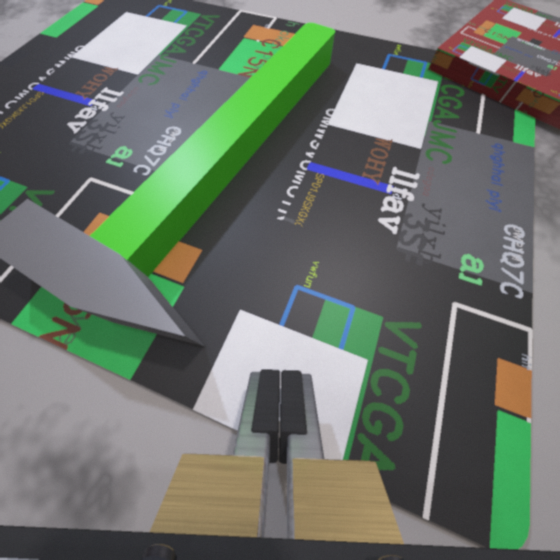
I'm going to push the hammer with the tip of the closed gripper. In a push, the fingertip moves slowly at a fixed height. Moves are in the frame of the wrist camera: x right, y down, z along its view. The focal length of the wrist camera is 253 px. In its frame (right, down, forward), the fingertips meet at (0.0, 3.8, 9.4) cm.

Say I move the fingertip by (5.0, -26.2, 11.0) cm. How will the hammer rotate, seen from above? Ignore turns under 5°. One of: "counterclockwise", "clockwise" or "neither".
neither

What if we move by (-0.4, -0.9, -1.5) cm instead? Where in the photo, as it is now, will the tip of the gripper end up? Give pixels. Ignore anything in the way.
(268, 375)
